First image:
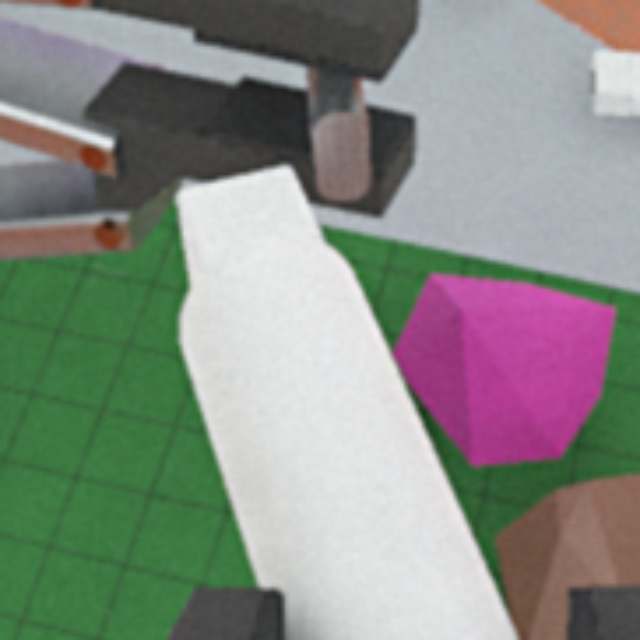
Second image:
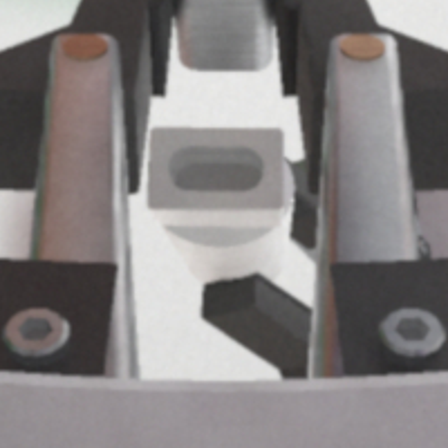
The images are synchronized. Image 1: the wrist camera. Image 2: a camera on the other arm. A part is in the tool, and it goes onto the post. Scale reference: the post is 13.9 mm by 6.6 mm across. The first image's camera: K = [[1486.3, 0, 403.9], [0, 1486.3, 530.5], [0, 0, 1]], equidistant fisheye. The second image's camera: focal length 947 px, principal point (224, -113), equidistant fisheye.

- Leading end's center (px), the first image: (242, 246)
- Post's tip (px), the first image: (342, 157)
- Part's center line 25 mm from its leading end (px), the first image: (299, 395)
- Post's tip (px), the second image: (225, 52)
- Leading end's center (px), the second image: (215, 168)
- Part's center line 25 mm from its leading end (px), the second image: (223, 202)
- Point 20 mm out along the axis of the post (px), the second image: (227, 118)
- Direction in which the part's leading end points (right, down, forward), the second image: [-0.05, -0.51, -0.86]
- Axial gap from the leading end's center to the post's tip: 13.0 mm
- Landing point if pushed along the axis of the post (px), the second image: (213, 128)
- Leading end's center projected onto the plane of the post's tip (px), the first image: (239, 174)
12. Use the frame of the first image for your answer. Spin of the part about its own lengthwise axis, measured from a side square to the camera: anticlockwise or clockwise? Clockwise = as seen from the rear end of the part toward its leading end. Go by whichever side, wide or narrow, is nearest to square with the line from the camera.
Clockwise
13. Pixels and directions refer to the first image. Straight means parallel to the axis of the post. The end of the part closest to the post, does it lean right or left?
It leans left.
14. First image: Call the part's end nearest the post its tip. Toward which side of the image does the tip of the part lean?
Left
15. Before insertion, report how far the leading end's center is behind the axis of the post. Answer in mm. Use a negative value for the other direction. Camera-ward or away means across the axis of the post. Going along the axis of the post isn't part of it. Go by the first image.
+1.4
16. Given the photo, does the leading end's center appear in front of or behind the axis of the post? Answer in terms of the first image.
Behind
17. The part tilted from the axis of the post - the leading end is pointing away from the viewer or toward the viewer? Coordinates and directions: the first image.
Away
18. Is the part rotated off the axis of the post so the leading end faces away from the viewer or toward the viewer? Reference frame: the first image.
Away
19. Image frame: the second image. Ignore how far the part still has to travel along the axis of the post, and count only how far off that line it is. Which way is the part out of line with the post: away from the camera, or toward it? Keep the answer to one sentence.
It is out of line toward the camera.
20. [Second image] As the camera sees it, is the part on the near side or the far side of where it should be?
the near side
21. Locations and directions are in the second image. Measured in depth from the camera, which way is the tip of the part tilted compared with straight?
Toward the camera
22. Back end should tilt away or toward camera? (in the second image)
toward
